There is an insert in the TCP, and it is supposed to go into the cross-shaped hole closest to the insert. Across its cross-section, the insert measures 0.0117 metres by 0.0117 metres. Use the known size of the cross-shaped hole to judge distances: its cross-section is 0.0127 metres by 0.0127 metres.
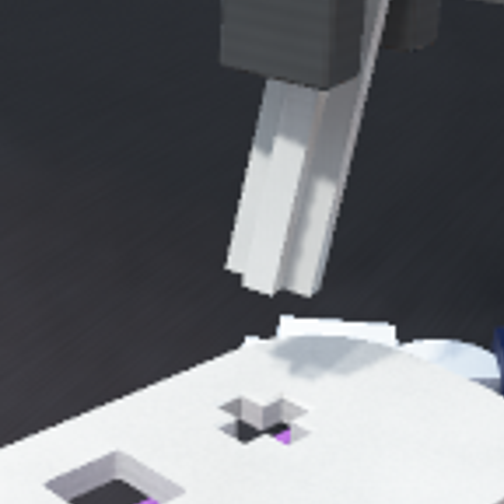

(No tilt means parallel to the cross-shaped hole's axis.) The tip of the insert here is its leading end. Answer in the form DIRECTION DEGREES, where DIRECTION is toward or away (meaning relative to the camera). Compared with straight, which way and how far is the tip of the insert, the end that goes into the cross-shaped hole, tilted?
toward 5

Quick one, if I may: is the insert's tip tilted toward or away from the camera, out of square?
Toward

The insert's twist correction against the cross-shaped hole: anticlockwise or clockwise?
The twist correction is clockwise.

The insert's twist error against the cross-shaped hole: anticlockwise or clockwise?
The twist error is anticlockwise.

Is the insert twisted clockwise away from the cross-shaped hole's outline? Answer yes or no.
No

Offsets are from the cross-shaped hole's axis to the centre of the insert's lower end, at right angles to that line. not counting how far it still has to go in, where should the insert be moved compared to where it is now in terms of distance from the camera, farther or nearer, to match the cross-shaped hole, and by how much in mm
nearer, 7.4 mm

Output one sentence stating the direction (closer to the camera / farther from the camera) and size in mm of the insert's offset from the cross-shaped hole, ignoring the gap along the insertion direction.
The insert is 7.4 mm farther from the camera.

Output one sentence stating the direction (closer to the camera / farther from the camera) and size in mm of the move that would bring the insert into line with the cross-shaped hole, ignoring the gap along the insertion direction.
Move it 7.4 mm closer to the camera.

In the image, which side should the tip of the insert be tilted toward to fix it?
Right
